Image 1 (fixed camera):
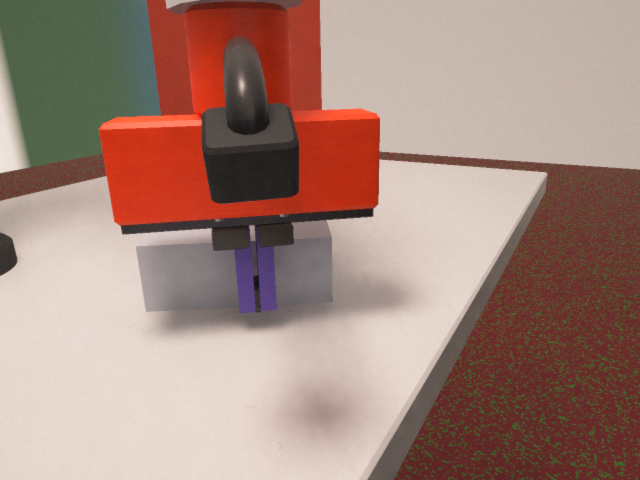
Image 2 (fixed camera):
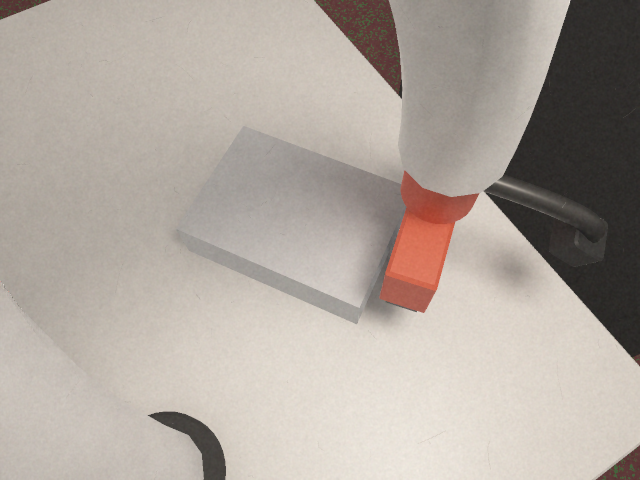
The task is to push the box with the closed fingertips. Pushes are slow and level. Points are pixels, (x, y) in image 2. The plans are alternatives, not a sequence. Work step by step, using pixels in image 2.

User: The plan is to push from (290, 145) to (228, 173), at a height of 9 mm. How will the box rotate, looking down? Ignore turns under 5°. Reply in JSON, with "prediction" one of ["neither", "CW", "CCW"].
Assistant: Center of mass: (297, 220)
Looking along the push, its line passes 86 mm right of the center of mass.
Pushing on the right turns it counterclockwise.
Answer: {"prediction": "CCW"}

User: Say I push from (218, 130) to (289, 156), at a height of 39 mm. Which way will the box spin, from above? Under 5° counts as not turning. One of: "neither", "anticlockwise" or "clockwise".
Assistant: Center of mass: (297, 220)
Looking along the push, its line passes 49 mm left of the center of mass.
Pushing on the left turns it clockwise.
Answer: clockwise

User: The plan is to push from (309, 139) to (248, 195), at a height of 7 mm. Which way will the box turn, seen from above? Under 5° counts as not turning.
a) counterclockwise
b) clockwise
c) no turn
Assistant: Center of mass: (297, 220)
Looking along the push, its line passes 60 mm right of the center of mass.
Pushing on the right turns it counterclockwise.
Answer: a

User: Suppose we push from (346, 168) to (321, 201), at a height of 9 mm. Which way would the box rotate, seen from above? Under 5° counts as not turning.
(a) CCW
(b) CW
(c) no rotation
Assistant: Center of mass: (297, 220)
Looking along the push, its line passes 2 mm left of the center of mass.
That leaves almost no lever to turn it.
Answer: c

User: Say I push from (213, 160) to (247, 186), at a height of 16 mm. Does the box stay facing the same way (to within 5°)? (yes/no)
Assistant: Center of mass: (297, 220)
Looking along the push, its line passes 2 mm right of the center of mass.
That leaves almost no lever to turn it.
Answer: yes
